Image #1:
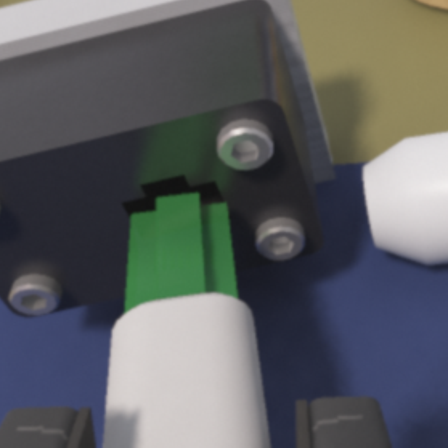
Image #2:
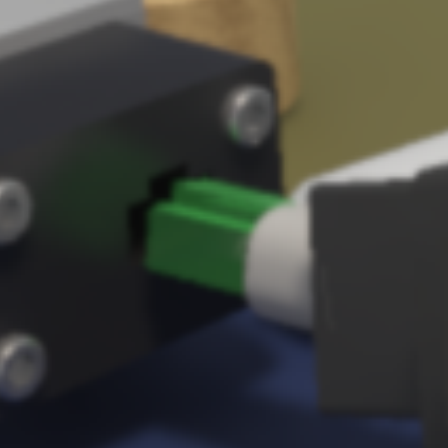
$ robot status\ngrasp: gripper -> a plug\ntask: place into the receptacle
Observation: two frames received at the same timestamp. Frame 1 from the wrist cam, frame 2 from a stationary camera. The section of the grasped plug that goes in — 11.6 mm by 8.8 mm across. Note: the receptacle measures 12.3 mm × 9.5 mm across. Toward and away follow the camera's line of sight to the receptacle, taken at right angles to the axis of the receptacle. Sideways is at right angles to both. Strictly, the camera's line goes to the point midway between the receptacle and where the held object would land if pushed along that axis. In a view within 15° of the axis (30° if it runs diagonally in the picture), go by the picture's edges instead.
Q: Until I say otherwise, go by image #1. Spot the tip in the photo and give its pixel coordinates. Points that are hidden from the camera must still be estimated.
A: (181, 225)
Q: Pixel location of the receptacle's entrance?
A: (177, 211)
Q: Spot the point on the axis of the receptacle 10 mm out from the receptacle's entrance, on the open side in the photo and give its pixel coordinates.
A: (171, 276)
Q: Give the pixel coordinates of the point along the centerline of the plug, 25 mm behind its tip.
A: (187, 425)
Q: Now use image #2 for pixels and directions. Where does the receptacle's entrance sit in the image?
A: (171, 219)
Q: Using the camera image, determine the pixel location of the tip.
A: (184, 231)
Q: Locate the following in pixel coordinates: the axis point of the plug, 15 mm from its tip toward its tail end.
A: (287, 257)
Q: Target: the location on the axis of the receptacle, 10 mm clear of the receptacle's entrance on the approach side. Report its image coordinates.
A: (233, 240)
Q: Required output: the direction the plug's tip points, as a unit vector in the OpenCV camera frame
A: [-0.81, -0.10, 0.57]
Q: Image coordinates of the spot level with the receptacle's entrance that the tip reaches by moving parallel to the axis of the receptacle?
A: (174, 228)
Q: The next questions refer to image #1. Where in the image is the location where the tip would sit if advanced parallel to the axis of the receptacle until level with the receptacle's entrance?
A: (182, 216)
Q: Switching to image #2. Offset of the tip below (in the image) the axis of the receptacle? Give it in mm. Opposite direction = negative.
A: 0.7
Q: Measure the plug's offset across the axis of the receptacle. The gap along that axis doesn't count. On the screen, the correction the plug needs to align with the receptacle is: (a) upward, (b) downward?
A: (a) upward
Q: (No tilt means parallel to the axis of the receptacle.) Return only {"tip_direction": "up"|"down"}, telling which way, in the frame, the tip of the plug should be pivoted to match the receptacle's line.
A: {"tip_direction": "up"}
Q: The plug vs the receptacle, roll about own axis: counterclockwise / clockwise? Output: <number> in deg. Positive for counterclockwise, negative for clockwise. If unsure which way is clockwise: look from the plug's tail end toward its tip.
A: -14
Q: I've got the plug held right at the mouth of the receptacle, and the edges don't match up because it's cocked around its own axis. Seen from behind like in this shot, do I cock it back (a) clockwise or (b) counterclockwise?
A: b
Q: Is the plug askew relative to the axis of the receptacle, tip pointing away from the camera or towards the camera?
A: Towards
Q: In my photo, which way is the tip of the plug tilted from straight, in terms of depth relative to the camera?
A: Toward the camera
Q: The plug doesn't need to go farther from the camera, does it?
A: No, it doesn't.
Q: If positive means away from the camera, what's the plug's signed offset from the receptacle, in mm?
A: +0.8 mm
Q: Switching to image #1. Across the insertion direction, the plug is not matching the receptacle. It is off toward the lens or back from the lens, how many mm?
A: Back from the lens, 0.9 mm.
